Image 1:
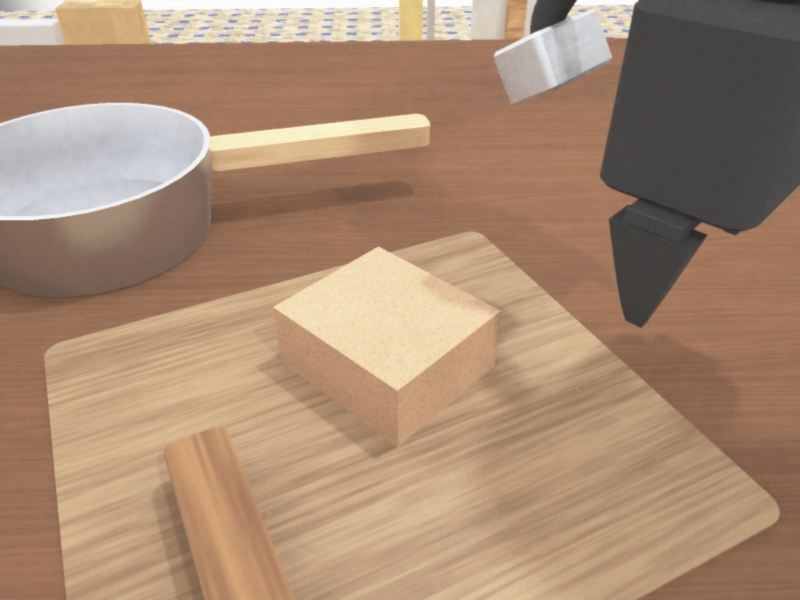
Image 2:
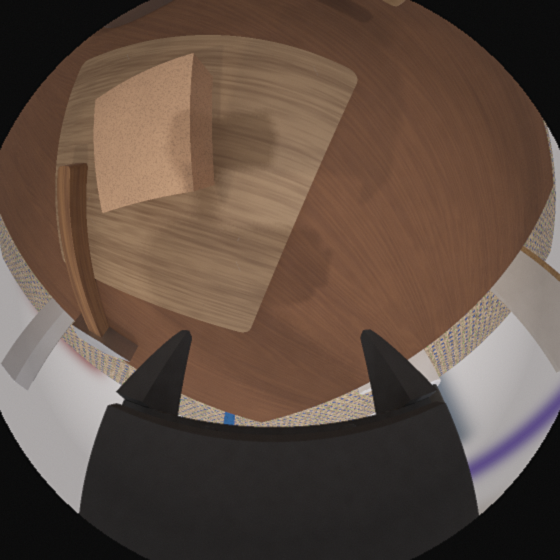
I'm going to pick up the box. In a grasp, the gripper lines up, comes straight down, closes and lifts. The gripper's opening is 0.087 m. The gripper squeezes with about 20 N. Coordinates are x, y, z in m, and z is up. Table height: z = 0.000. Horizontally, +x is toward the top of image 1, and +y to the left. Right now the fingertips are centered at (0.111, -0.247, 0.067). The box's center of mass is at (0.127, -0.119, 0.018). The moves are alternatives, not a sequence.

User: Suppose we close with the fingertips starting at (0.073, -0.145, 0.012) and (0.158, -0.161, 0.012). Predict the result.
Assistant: It slips out as the fingers close.

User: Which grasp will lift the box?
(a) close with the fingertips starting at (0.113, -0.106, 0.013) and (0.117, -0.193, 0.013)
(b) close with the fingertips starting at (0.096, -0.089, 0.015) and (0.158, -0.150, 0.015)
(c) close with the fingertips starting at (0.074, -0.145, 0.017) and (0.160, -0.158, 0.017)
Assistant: (b)

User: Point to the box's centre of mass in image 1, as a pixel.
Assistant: (387, 337)
